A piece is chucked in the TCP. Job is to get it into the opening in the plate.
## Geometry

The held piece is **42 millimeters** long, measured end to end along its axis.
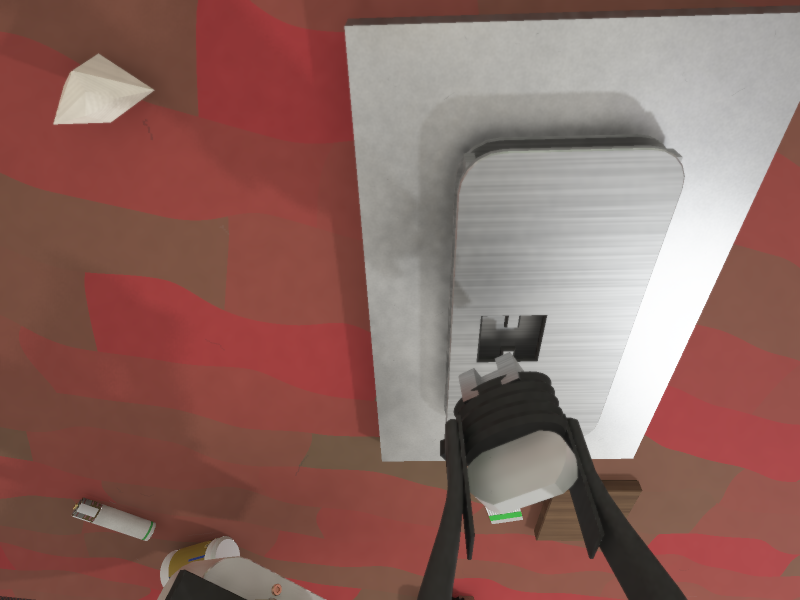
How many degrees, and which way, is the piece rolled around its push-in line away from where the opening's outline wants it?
31° counterclockwise.

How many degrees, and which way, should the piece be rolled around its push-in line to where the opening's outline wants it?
31° clockwise.

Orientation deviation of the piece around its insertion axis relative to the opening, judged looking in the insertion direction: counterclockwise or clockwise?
counterclockwise

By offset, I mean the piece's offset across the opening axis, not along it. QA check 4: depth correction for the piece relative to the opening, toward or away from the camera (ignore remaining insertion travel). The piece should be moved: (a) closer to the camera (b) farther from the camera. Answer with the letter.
b

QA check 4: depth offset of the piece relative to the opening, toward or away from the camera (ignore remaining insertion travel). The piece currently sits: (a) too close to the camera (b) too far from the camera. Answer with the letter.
a

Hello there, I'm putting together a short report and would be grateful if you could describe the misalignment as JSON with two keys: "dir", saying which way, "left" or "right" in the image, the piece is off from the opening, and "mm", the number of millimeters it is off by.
{"dir": "left", "mm": 7}

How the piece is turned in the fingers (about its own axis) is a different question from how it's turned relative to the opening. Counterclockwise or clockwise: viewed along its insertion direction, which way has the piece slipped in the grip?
It has slipped counterclockwise in the grip.

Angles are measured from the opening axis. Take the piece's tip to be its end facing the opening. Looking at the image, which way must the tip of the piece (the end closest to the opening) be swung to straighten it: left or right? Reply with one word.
right

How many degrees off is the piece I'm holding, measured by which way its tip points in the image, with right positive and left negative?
-3°
